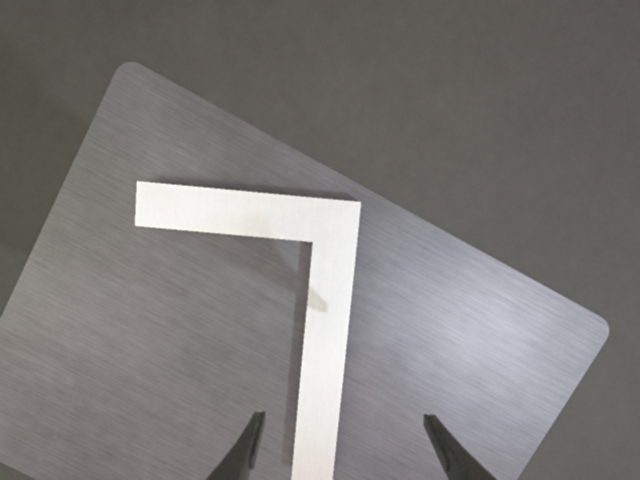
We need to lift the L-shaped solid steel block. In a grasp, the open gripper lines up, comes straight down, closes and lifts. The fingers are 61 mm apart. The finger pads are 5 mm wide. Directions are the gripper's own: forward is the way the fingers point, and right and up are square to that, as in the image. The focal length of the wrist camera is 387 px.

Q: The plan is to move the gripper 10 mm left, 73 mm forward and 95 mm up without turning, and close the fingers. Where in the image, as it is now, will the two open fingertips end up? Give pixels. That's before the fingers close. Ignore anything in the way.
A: (266, 178) and (377, 180)

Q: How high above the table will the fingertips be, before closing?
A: 5 mm

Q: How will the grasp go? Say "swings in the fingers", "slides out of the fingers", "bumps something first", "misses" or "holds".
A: misses
